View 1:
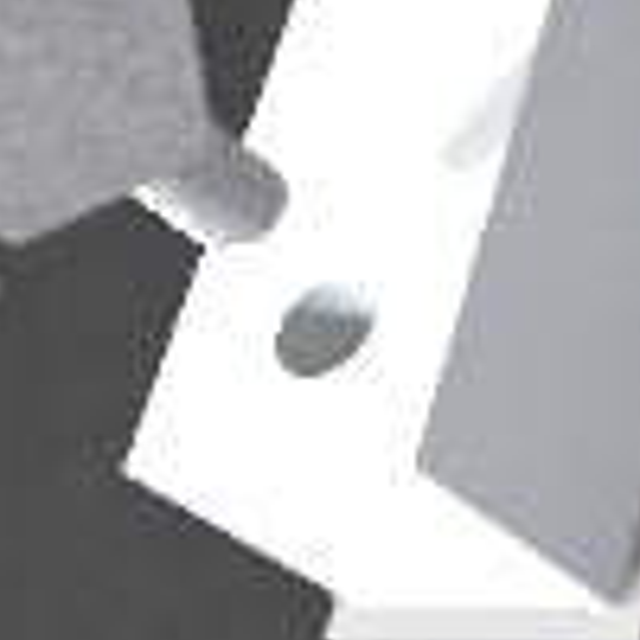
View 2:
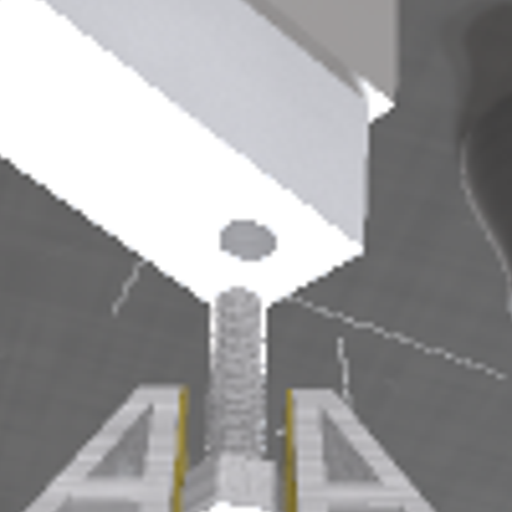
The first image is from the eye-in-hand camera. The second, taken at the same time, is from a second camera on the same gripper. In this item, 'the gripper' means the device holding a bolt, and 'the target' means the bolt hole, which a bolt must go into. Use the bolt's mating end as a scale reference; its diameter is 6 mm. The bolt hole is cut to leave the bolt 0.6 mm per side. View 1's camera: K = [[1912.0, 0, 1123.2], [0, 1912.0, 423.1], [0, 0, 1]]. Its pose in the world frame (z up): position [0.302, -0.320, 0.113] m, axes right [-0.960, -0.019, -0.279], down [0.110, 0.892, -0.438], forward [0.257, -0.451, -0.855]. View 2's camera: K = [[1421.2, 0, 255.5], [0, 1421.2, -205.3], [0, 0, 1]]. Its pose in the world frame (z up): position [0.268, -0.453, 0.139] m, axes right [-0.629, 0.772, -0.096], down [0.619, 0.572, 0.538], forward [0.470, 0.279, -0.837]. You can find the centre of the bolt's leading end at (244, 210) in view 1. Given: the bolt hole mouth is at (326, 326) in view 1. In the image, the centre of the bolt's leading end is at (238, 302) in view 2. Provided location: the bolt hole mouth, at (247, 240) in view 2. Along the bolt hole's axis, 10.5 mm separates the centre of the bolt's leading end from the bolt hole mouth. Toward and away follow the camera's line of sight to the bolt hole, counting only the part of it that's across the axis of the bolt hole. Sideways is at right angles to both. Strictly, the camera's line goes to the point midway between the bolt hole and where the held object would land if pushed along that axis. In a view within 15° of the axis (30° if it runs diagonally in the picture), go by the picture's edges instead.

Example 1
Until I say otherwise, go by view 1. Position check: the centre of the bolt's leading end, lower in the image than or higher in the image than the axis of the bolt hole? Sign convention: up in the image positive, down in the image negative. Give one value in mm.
2.4
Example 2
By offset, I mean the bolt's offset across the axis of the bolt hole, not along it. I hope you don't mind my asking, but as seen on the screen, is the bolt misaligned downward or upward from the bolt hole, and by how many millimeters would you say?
Upward, 2.4 mm
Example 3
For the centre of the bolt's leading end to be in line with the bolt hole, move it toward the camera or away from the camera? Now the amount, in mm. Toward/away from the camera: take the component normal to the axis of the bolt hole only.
Away, 0.7 mm
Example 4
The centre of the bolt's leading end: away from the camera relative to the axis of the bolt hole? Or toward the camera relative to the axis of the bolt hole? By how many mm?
Toward, 0.7 mm
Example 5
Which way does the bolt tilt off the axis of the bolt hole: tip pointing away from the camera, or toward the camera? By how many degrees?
Away, 5°
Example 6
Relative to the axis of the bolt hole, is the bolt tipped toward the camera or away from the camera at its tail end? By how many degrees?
Toward, 5°
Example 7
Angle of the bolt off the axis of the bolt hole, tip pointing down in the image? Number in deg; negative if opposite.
-1
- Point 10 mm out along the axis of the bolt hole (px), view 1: (215, 242)
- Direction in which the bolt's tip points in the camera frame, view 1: [0.23, 0.38, 0.90]
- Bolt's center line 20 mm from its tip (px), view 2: (234, 475)
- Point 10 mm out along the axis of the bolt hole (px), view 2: (238, 313)
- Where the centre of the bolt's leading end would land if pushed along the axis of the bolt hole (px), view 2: (248, 226)
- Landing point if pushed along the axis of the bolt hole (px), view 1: (359, 301)
